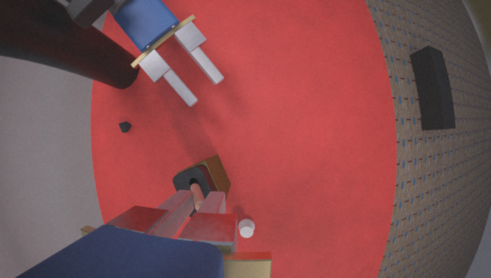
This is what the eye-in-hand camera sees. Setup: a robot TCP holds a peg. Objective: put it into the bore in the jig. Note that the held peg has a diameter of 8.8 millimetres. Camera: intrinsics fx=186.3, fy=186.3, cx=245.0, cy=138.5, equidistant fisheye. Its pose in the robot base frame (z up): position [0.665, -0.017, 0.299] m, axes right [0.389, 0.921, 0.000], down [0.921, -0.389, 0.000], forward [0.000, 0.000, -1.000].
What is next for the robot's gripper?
Tilt the peg's back end 19.9 deg to the left, pivoting on its tip. Shift the peg 3.6 mm to the left and 2.8 mm toward the top of the picture. Then guide it straight in.
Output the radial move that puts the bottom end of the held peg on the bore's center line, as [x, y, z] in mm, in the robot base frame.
[-4.0, -2.2, 0.0]
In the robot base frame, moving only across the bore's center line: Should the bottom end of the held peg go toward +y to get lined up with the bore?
No
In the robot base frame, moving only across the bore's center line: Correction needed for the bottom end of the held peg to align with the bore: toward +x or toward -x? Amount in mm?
4.0 mm -x
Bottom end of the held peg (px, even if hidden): (194, 187)
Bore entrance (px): (193, 182)
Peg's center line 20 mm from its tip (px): (196, 193)
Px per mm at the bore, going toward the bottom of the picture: 1.0
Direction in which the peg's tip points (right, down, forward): [-0.34, 0.00, 0.94]
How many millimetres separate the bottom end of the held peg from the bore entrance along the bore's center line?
Unclear from this far: roughly 0 to 13 mm. A closer look would settle it.
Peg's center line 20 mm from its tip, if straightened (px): (188, 193)
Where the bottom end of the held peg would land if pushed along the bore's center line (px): (197, 185)
